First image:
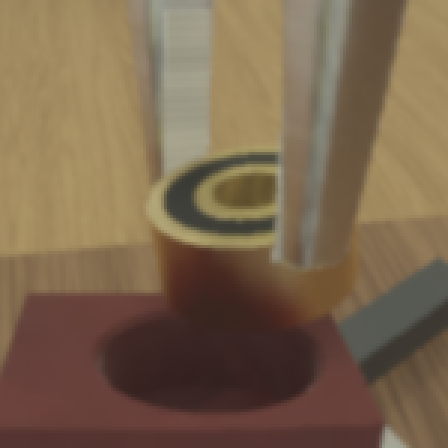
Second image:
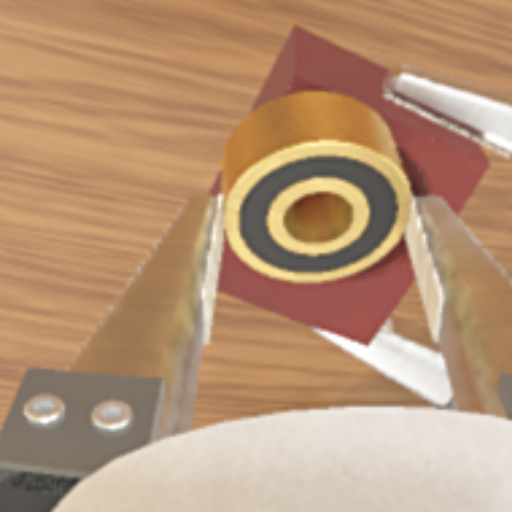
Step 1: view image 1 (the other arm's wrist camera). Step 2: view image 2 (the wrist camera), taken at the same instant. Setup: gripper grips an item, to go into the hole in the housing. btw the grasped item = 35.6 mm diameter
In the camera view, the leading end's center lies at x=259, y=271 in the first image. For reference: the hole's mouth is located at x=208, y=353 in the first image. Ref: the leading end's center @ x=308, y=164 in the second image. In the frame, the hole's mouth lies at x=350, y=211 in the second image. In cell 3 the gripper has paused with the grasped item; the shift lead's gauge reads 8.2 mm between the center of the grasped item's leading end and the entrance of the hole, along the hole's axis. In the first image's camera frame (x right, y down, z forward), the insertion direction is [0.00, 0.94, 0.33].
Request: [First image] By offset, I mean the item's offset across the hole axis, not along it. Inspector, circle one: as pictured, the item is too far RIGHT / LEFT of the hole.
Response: Right
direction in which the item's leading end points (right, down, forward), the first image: [0.15, 0.86, 0.49]
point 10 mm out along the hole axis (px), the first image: x=210, y=296

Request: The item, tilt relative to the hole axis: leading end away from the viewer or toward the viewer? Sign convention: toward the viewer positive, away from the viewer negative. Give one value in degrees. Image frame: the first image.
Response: -11

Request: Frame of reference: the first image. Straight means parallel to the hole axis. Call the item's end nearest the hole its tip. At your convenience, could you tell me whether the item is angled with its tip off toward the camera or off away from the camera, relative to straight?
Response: Away
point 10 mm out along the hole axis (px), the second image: x=353, y=234

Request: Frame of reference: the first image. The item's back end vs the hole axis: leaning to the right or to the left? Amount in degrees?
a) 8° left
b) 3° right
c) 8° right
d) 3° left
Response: a

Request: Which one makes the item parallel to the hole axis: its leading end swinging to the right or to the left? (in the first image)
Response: left
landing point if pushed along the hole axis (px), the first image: x=257, y=313
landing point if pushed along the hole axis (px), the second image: x=307, y=148
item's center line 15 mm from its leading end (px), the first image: x=251, y=196

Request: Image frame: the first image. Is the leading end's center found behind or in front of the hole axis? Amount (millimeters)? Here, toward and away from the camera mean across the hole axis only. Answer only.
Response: behind, 16.6 mm

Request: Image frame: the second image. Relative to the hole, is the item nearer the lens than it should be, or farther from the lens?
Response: Nearer

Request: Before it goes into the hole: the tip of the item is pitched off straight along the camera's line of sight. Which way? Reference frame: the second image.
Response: Toward the lens

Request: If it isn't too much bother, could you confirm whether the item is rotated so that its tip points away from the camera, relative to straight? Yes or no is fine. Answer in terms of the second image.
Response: No
